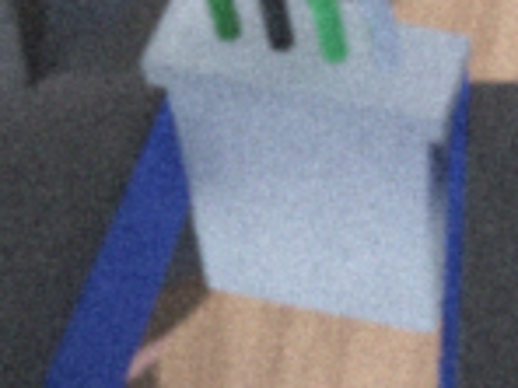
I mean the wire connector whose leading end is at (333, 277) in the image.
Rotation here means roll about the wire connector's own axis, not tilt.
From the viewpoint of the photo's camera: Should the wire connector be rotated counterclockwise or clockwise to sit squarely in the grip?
counterclockwise
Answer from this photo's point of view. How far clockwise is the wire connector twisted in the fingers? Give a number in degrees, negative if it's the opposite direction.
13.5
